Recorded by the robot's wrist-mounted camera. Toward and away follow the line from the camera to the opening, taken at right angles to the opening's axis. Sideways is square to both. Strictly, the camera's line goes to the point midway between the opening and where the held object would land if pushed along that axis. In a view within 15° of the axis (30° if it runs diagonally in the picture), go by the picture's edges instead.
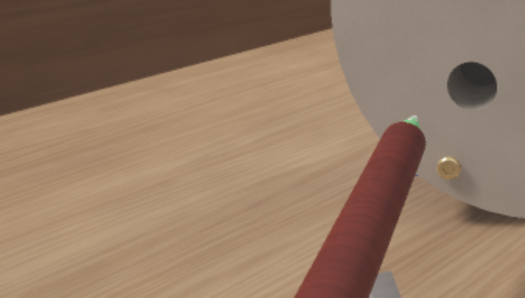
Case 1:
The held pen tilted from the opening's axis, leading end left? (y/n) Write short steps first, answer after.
Leading end at (415, 117)
50 mm back along its center line: (375, 204)
If it were straight, that would be at (364, 200)
The difference has a component of 11.9 px right
At about 5.55 px/mm, that's 11.9 / 5.55 = 2.1 mm
Its rear end leans asin(2.1 / 50) = 2° that way, so its leading end points left
Final answer: Yes
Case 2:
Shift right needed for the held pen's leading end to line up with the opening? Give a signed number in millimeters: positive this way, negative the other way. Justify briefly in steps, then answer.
Leading end at (415, 117), opening at (472, 86)
Gap along the axis ≈ 27.3 mm
Pushed straight in, it lands at (434, 87)
Its miss has a component of 33.2 px left
Scale that way ≈ 3.67 px/mm
Offset = 33.2 / 3.67 = 9.0 mm
Final answer: 9.0
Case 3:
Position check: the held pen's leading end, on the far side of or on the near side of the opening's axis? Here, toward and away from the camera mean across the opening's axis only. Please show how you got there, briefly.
Leading end at (415, 117), opening at (472, 86)
Gap along the axis ≈ 27.3 mm
Pushed straight in, it lands at (434, 87)
Its miss has a component of 18.6 px to the far side
Scale that way ≈ 3.45 px/mm
Offset = 18.6 / 3.45 = 5.4 mm
Final answer: Far side
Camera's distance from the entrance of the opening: 21.9 cm
